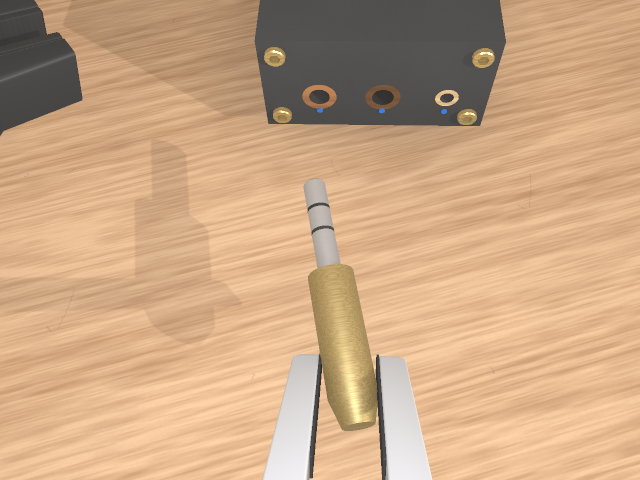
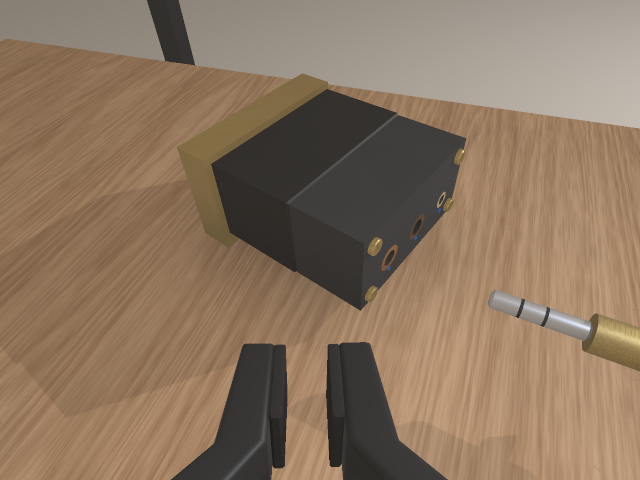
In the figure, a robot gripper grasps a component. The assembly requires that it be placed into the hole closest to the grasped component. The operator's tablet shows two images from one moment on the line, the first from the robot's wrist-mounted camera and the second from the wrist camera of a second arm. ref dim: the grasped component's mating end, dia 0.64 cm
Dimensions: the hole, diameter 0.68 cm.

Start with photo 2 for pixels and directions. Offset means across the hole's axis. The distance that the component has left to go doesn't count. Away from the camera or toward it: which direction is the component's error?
Toward the camera.

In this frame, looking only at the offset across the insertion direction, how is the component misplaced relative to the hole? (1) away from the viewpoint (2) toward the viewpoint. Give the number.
2

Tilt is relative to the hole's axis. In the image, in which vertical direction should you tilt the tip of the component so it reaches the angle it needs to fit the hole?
Up

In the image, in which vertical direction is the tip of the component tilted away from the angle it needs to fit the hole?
Down

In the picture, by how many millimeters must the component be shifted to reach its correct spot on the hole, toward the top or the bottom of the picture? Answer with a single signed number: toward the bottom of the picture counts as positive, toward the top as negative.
+3.8 mm

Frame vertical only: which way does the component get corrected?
Toward the bottom

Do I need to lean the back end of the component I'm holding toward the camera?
Yes.

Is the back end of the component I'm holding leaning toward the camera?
No.

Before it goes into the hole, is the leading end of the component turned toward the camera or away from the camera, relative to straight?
toward
